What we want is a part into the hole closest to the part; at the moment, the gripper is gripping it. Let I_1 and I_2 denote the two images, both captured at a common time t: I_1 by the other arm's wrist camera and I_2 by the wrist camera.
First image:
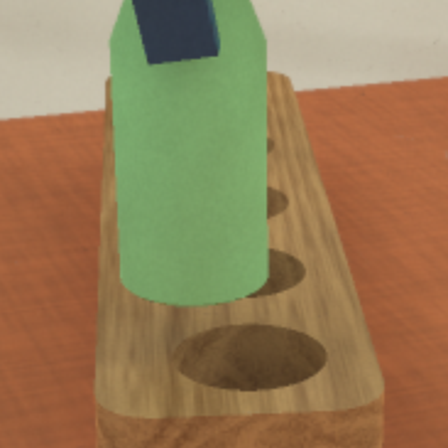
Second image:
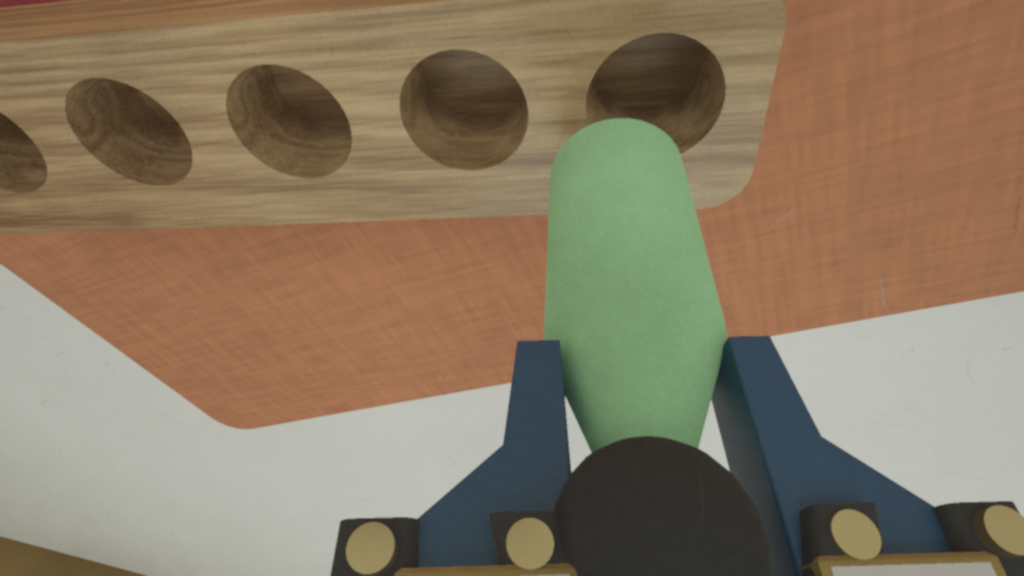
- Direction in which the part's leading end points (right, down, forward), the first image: [-0.04, 0.90, 0.43]
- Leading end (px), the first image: [194, 277]
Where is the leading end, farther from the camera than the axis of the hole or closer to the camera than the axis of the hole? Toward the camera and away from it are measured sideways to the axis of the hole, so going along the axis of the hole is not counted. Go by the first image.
Farther
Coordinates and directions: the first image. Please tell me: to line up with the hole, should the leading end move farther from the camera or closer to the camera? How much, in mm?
Closer, 7 mm
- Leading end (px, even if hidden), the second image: [615, 176]
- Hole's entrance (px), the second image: [654, 102]
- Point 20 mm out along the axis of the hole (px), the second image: [666, 159]
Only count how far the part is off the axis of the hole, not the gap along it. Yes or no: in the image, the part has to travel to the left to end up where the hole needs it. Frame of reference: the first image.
No
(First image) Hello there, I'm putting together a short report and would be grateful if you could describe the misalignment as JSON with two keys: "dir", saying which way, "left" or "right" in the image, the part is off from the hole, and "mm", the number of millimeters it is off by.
{"dir": "left", "mm": 9}
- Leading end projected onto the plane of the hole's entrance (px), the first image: [196, 338]
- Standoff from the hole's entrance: 11 mm
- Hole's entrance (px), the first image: [250, 356]
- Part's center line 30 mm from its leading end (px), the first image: [190, 105]
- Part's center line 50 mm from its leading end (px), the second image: [638, 401]
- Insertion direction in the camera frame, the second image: [0.08, -0.70, 0.71]
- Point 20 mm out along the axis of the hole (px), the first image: [249, 245]
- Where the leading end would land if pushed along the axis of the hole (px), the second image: [612, 145]
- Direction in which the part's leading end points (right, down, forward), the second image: [0.07, -0.71, 0.70]
